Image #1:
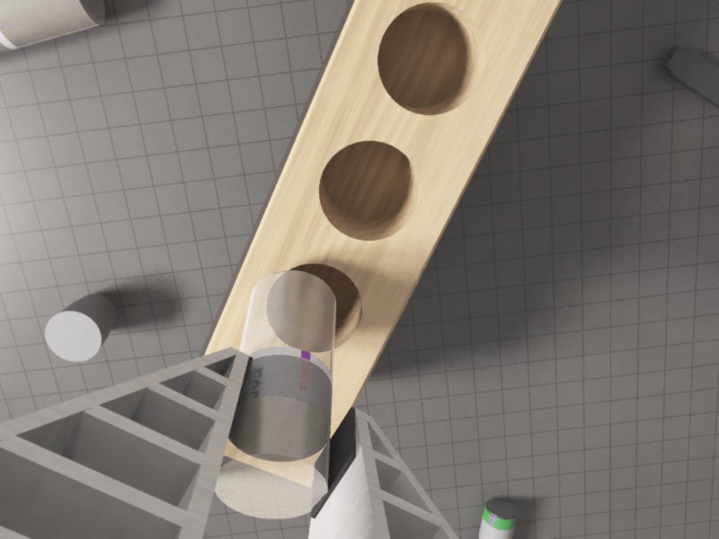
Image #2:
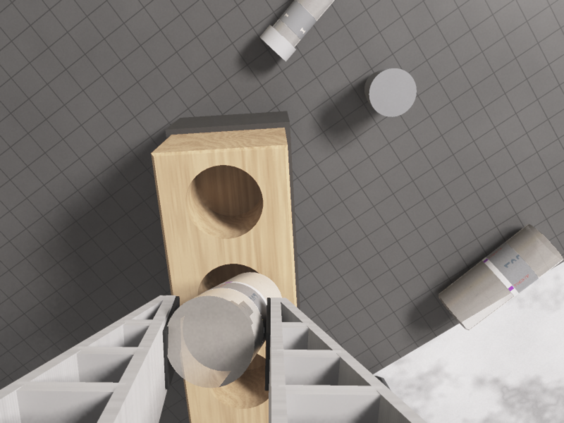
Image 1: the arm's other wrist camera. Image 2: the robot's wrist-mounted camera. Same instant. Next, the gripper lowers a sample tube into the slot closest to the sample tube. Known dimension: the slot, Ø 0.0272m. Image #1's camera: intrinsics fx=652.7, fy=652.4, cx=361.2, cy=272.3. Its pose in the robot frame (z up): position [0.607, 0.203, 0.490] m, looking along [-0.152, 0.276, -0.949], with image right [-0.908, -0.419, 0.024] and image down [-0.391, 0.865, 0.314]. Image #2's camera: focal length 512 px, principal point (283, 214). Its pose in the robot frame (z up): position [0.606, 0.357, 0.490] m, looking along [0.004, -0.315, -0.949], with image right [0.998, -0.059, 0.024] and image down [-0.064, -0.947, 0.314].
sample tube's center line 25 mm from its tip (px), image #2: (236, 316)
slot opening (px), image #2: (234, 297)
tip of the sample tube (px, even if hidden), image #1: (293, 301)
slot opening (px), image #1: (314, 309)
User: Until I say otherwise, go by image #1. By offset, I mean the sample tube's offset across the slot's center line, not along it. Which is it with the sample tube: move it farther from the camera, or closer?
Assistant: Move it farther from the camera, 3 mm.
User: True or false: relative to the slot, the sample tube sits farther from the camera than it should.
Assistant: False
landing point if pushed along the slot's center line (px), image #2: (251, 298)
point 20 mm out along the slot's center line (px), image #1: (310, 338)
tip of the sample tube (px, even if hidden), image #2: (251, 303)
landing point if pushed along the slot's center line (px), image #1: (294, 296)
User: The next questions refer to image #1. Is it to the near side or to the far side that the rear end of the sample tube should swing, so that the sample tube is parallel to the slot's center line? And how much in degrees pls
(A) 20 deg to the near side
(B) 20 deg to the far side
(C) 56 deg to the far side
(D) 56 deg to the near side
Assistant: A
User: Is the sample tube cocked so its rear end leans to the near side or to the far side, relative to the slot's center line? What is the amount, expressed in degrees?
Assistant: 20 deg to the far side
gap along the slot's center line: 4 mm
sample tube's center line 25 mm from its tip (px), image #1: (285, 368)
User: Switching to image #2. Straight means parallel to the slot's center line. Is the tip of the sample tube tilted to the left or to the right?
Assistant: The tip is tilted to the right.
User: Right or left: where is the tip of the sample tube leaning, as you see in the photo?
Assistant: right
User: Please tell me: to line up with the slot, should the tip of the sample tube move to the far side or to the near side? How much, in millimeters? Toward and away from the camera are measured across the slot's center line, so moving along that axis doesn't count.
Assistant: 0 mm
